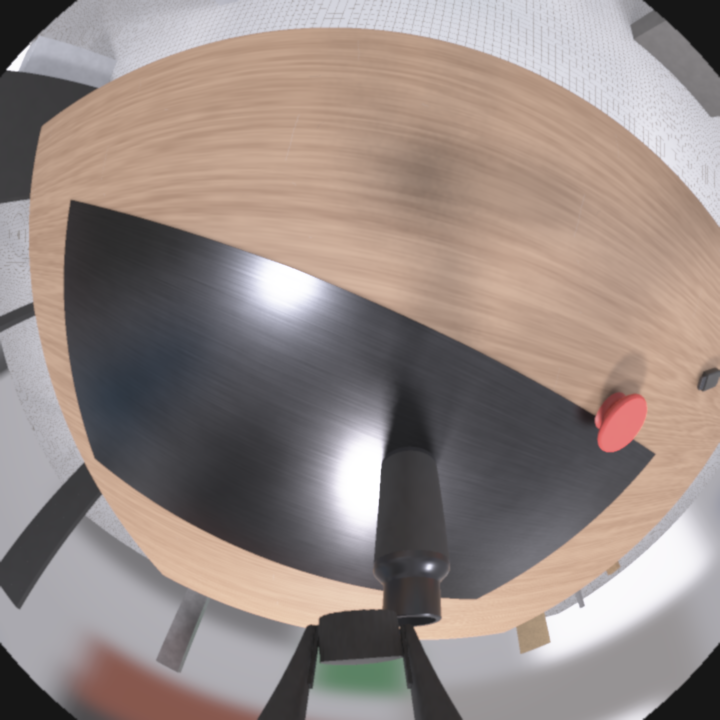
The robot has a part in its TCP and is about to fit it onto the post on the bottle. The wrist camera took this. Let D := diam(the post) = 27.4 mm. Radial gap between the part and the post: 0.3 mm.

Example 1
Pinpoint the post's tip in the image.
(411, 621)

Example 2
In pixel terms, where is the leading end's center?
(357, 618)

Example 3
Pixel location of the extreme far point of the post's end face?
(409, 627)

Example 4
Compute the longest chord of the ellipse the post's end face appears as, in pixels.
58

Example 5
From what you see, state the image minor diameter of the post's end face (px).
12

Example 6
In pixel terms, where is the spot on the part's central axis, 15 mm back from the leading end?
(360, 650)

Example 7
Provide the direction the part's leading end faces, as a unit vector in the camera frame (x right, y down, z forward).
[-0.08, -0.42, 0.91]

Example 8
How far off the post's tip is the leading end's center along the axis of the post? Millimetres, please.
3.0 mm

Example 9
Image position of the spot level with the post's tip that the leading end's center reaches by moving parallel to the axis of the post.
(358, 612)

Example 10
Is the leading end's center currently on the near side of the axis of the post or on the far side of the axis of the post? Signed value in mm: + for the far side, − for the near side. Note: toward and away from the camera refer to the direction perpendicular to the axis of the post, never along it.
-16.7

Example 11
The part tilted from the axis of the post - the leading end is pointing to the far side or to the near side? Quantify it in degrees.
1° to the near side

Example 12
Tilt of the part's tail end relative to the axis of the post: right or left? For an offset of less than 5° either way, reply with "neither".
right
